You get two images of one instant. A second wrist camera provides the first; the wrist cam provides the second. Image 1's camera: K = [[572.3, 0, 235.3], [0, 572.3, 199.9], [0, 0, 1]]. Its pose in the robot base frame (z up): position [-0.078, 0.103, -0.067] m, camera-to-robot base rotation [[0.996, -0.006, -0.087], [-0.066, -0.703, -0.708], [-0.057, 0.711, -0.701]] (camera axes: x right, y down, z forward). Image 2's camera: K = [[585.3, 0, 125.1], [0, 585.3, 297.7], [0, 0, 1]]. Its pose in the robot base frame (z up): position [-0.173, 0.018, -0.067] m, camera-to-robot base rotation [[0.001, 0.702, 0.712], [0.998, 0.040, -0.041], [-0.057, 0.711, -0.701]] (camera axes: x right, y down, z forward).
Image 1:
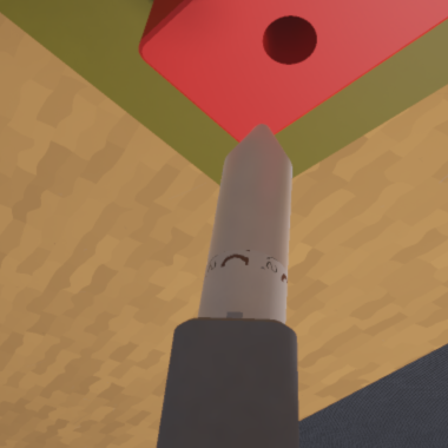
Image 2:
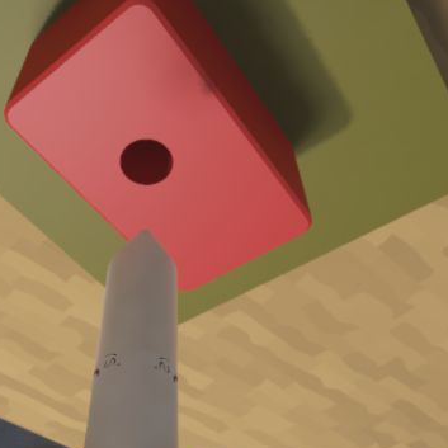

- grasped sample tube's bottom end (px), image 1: (262, 130)
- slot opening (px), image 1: (289, 40)
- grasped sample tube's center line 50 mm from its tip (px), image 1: (243, 303)
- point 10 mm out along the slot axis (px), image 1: (290, 59)
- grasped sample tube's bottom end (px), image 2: (144, 235)
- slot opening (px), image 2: (146, 162)
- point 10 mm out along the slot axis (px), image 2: (145, 181)
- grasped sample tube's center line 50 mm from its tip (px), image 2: (133, 404)
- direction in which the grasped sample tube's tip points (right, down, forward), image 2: [0.06, -0.68, 0.73]
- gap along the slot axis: 43 mm
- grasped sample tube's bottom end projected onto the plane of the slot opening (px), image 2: (149, 141)
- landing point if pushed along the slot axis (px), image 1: (265, 38)
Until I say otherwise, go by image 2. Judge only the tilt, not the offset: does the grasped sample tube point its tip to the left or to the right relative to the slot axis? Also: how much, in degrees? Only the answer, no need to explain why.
0°
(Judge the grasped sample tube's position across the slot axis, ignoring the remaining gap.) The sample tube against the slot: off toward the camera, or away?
toward the camera
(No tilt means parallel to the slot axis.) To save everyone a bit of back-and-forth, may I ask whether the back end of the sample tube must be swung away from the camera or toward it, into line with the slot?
Away
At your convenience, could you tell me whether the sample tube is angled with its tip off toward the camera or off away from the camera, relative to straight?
Away
